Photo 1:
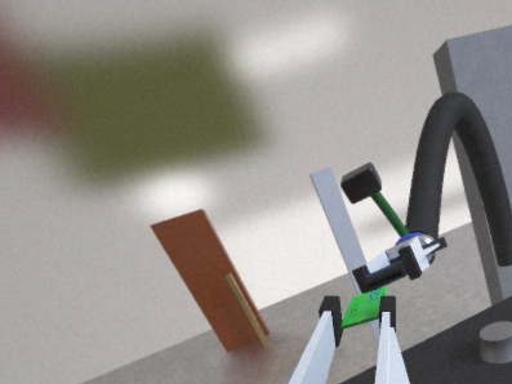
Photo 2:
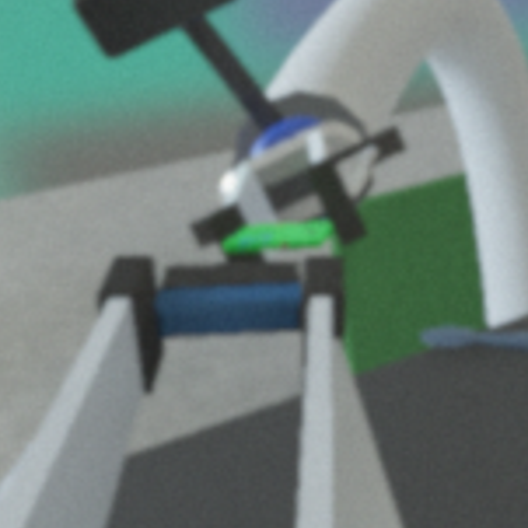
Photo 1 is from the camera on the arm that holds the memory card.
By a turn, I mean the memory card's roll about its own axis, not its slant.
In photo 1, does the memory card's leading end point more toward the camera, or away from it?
away
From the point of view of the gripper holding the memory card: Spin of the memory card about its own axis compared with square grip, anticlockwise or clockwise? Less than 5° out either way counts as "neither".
anticlockwise
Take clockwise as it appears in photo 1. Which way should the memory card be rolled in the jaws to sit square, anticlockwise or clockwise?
clockwise
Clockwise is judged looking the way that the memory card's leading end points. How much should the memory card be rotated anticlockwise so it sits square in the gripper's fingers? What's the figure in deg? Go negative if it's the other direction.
-23
